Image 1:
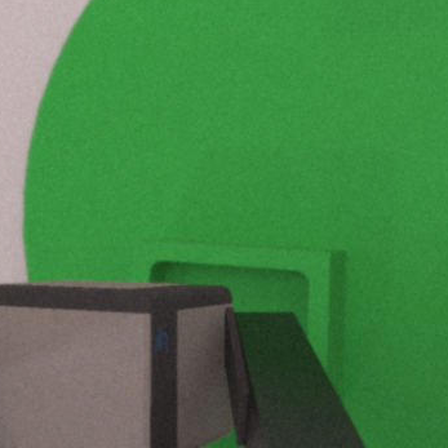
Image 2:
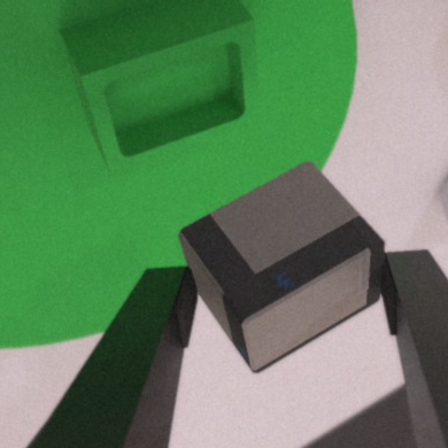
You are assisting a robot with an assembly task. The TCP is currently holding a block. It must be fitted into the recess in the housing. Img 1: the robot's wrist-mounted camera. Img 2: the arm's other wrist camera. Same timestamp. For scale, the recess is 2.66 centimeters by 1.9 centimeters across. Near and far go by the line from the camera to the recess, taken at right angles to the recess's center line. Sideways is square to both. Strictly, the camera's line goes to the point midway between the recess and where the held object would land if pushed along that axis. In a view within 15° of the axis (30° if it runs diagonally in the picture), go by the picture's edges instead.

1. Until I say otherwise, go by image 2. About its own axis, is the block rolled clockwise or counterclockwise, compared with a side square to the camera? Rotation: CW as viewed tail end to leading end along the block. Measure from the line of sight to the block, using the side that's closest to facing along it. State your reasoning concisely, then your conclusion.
Across its leading end, its midline runs from (187, 259) to (310, 192)
Square to the camera, that would run from (193, 270) to (306, 179)
So it's rolled about 17° clockwise
Answer: Clockwise
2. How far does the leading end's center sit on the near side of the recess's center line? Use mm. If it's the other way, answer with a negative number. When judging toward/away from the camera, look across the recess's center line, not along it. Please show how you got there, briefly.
Image 2: leading end at (249, 225), recess at (178, 101)
Image 1: leading end at (141, 353), recess at (224, 325)
Let g be the gap along the axis, d the offset away from image 2's camera, and s the offset to the right in image 2
s ≈ 0.0 mm
In image 2 it looks 23.0 mm out along the axis: 0.68 g + 0.73 d = 23.0
In image 1 it looks 0.2 mm across the axis (down is positive): -0.99 d - 0.12 s = 0.2
Solving: g = 34.0 mm, d = -0.2 mm
Answer: 0.2
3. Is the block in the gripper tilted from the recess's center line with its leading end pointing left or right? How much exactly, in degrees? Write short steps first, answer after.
Leading end at (249, 225)
20 mm back along its center line: (317, 310)
If it were straight, that would be at (302, 317)
The difference has a component of 16.4 px right
At about 6.6 px/mm, that's 16.4 / 6.6 = 2.5 mm
Its tail end leans asin(2.5 / 20) = 7° that way, so its leading end points left
Answer: Left, 7°
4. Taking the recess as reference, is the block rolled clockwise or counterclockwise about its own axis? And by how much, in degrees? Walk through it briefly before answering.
Across its leading end, its midline runs from (187, 259) to (310, 192)
Matched to the recess, that would run from (186, 257) to (310, 194)
So it's rolled about 3° counterclockwise
Answer: Counterclockwise, 3°
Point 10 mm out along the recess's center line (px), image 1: (204, 331)
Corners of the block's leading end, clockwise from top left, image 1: (64, 283), (230, 289), (230, 432), (61, 410)
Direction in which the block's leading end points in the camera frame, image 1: [0.51, 0.11, 0.85]
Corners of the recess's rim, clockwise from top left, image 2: (101, 84), (239, 39), (245, 116), (122, 159)
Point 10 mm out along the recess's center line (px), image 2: (197, 134)
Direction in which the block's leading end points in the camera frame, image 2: [-0.51, -0.69, 0.52]
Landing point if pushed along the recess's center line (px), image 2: (178, 100)
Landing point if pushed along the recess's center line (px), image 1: (224, 326)
